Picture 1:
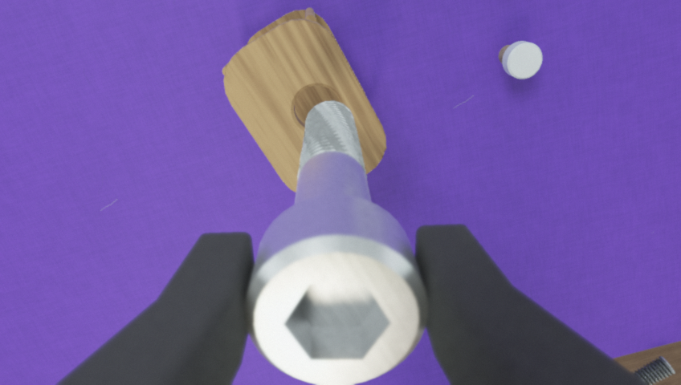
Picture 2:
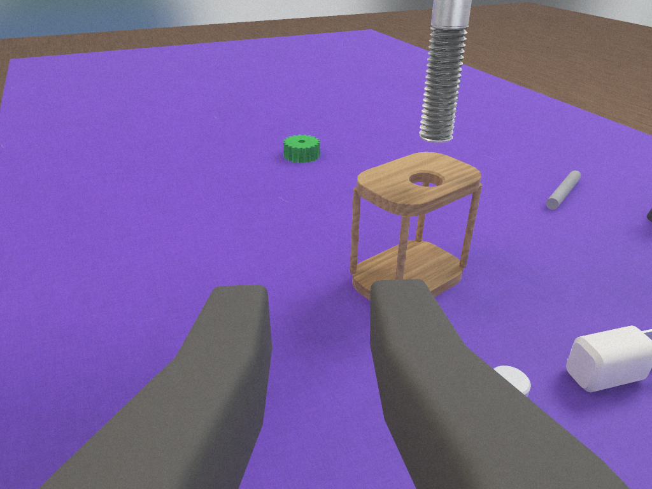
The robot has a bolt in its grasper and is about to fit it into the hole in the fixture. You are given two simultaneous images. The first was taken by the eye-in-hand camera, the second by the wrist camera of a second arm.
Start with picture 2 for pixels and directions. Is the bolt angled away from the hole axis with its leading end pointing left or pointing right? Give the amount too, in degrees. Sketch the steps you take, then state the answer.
Leading end at (435, 137)
50 mm back along its center line: (446, 49)
If it were straight, that would be at (447, 49)
The difference has a component of 1.0 px left
At about 1.88 px/mm, that's 1.0 / 1.88 = 0.5 mm
Its back end leans asin(0.5 / 50) = 1° that way, so its leading end points right
Final answer: Right, 1°

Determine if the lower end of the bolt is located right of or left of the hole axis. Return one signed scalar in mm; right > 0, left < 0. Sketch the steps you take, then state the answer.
Leading end at (435, 137), hole at (425, 178)
Gap along the axis ≈ 28.6 mm
Pushed straight in, it lands at (429, 181)
Its miss has a component of 4.1 px right
Scale that way ≈ 1.62 px/mm
Offset = 4.1 / 1.62 = 2.5 mm
Final answer: 2.5

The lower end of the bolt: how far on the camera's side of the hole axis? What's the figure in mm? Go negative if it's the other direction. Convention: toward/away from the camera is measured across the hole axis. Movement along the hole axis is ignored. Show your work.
Picture 2: leading end at (435, 137), hole at (425, 178)
Picture 1: leading end at (330, 124), hole at (317, 109)
Let g be the gap along the axis, d the offset away from picture 2's camera, and s the offset to the right in picture 2
s ≈ 2.5 mm
In picture 2 it looks 24.2 mm out along the axis: 0.9 g + 0.43 d = 24.2
In picture 1 it looks 4.6 mm across the axis (right is positive): -0.9 d + 0.43 s = 4.6
Solving: g = 28.8 mm, d = -3.9 mm
Final answer: 3.9

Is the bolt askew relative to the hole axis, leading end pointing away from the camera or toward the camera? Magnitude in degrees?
Toward, 2°
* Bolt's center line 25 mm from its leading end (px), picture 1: (330, 143)
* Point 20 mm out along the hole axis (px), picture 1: (318, 121)
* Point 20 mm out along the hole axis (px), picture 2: (429, 148)
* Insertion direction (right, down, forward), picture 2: [-0.01, 0.84, 0.55]
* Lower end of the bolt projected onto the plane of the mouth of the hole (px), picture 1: (327, 107)
